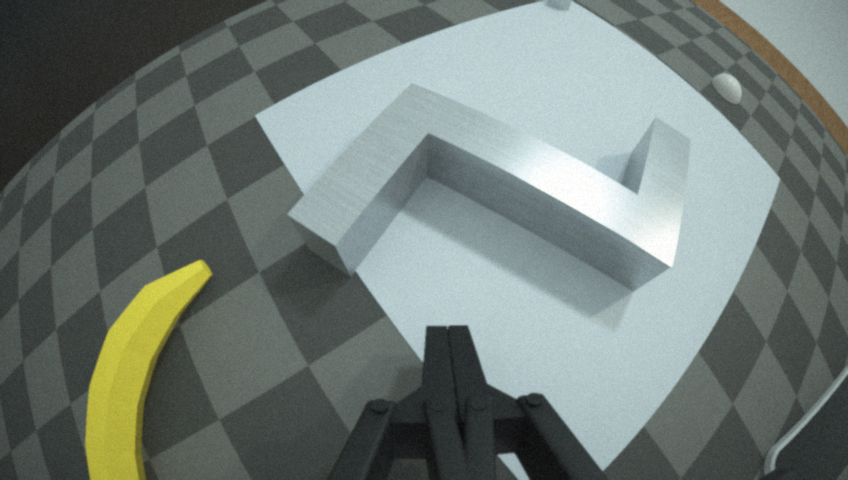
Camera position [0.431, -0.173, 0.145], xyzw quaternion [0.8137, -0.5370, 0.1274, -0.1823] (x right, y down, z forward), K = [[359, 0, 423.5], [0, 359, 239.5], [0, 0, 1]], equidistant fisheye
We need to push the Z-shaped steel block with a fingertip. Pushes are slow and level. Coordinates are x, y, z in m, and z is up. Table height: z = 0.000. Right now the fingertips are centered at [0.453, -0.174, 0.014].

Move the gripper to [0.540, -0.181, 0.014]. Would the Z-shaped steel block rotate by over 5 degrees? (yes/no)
no

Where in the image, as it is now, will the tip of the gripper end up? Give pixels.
[527, 173]

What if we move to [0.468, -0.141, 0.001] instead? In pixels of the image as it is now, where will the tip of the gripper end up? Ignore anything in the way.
[384, 288]

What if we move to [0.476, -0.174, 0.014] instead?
[468, 290]

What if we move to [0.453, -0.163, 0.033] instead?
[418, 322]

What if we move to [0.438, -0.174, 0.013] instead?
[430, 382]

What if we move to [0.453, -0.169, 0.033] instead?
[435, 328]

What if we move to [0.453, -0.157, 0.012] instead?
[404, 328]
